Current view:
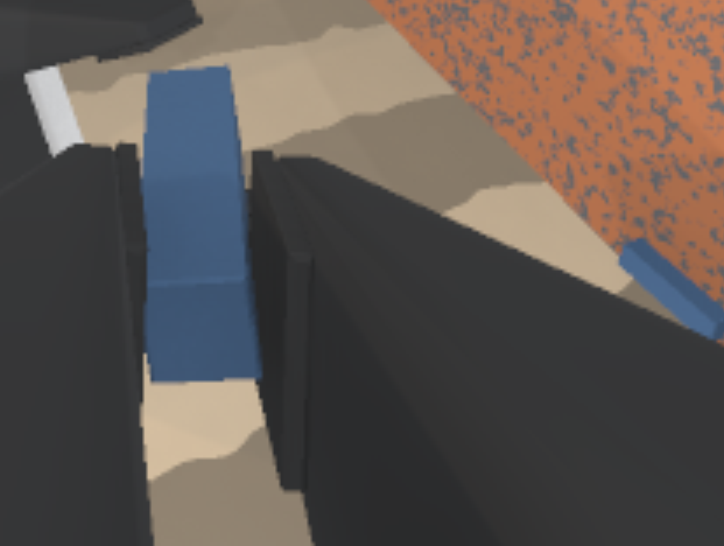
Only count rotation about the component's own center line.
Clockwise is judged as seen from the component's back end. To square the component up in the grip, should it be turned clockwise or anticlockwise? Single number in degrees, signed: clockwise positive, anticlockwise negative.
+11
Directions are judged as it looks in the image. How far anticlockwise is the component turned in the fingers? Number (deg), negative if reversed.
+11
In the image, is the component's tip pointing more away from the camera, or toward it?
away
